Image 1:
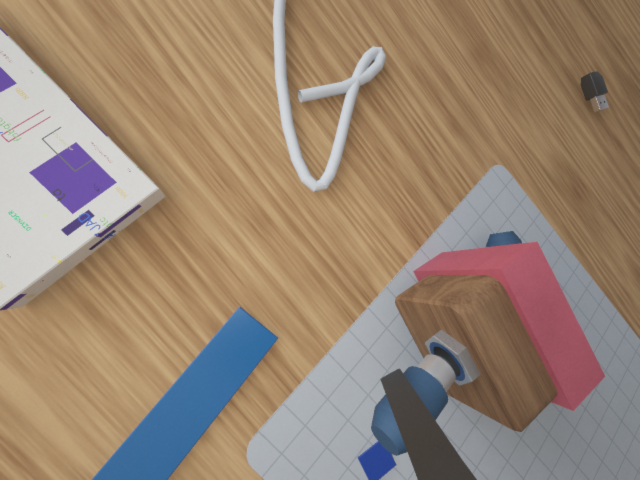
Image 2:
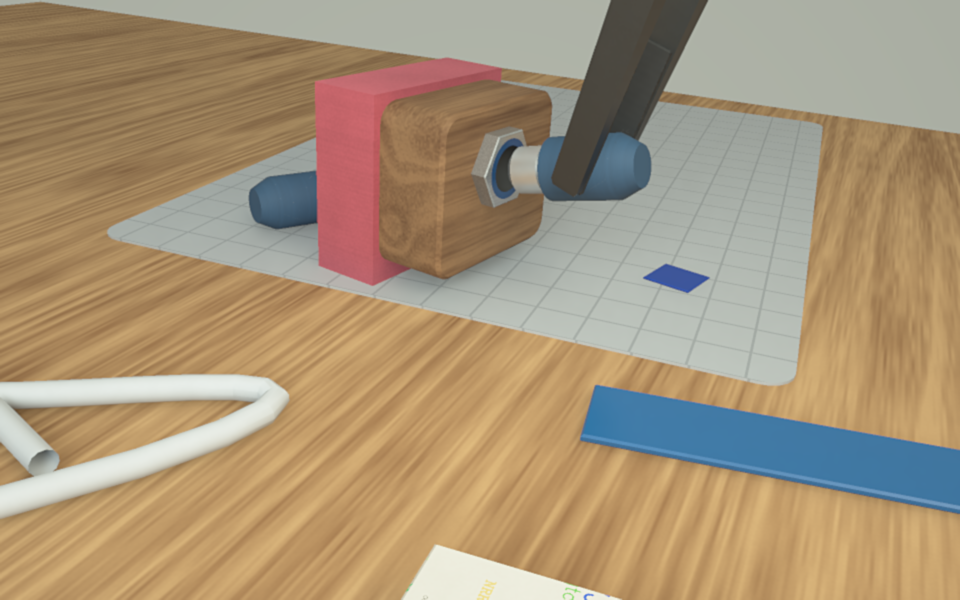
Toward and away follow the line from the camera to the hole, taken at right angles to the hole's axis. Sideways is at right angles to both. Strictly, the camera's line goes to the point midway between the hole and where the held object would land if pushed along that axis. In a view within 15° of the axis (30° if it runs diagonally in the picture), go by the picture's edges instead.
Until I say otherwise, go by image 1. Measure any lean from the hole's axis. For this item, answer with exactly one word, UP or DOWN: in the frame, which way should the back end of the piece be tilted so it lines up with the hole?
UP

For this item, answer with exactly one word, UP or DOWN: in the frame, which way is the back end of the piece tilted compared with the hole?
DOWN

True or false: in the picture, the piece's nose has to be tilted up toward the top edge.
False

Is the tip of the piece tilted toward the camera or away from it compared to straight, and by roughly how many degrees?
Away from the camera, 10°

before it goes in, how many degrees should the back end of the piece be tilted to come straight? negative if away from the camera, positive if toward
-10°

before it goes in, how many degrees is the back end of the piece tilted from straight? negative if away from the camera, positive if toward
+10°
